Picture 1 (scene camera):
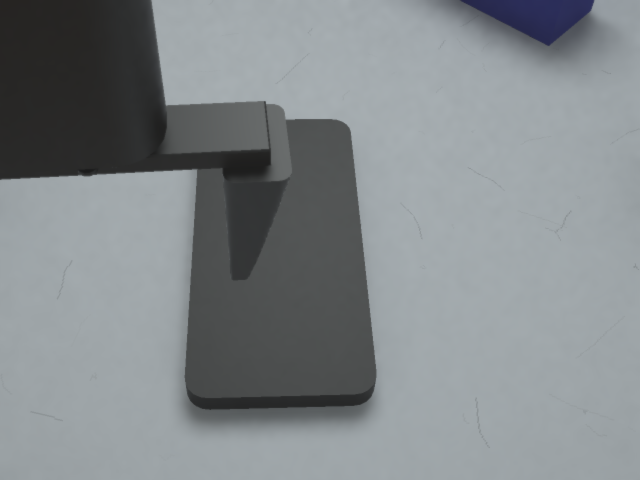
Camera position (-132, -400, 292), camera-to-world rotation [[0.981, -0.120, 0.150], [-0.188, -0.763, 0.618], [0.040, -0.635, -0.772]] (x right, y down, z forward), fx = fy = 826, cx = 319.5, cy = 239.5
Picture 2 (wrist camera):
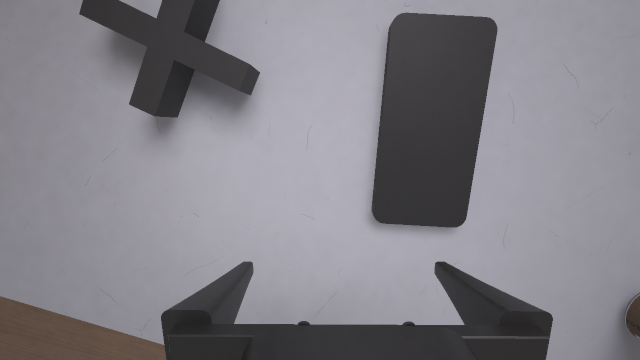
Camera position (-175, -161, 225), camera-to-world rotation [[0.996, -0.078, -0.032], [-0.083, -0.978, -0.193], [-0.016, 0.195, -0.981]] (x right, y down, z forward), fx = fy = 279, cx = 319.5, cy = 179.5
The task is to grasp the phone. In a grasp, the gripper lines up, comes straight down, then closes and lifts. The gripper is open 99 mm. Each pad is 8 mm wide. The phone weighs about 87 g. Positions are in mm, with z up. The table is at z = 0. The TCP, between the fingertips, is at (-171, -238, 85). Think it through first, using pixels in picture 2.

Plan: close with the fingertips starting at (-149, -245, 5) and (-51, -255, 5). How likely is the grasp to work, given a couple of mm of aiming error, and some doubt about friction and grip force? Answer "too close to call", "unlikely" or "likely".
Open fingertips: (363, 225) and (484, 228)
Their height above the table: 5 mm
Way in: clear.
The fingers overlap it by 4 mm from their tips.
They only catch its edge, so the first finger pushes it aside.
Answer: unlikely
